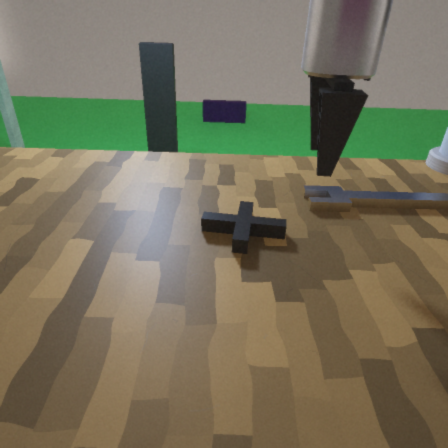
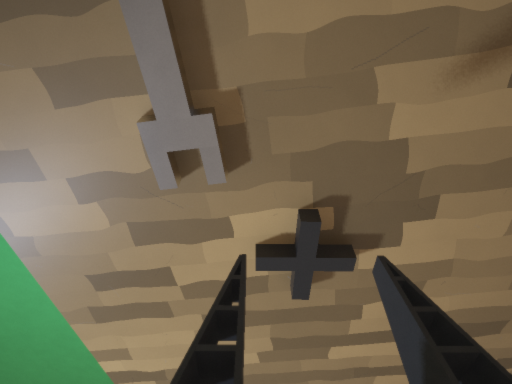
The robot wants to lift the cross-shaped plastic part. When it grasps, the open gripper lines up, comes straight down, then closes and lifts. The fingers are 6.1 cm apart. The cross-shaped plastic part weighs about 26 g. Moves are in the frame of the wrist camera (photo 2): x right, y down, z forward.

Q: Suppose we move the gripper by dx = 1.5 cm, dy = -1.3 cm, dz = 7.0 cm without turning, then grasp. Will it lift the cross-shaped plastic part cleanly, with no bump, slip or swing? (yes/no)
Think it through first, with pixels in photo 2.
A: Open fingertips: [271, 221] and [357, 222]
Their height above the table: 0.8 cm
Way in: clear.
The fingers overlap it by 0.7 cm from their tips.
Width at the pads: 1.4 cm
Once gripped, the pads press on it head-on.
Weight: about 26 g
Center of mass: [304, 257], 3.7 cm horizontally from the middle of where it's gripped
The pads can hold that.
Answer: yes

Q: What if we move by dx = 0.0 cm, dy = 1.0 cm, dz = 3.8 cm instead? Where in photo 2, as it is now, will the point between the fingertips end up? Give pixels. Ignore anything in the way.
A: [299, 264]

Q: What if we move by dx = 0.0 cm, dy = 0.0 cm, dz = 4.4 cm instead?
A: [297, 246]

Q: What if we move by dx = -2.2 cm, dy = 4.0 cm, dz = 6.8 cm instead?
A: [261, 297]

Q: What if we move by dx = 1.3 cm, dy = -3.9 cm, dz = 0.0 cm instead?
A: [336, 181]

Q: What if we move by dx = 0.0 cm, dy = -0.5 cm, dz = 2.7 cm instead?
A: [302, 243]

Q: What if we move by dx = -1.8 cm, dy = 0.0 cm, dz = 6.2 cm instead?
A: [268, 241]

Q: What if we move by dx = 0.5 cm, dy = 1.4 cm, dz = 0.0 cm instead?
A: [320, 293]

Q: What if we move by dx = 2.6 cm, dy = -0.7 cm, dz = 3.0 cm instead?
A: [347, 239]
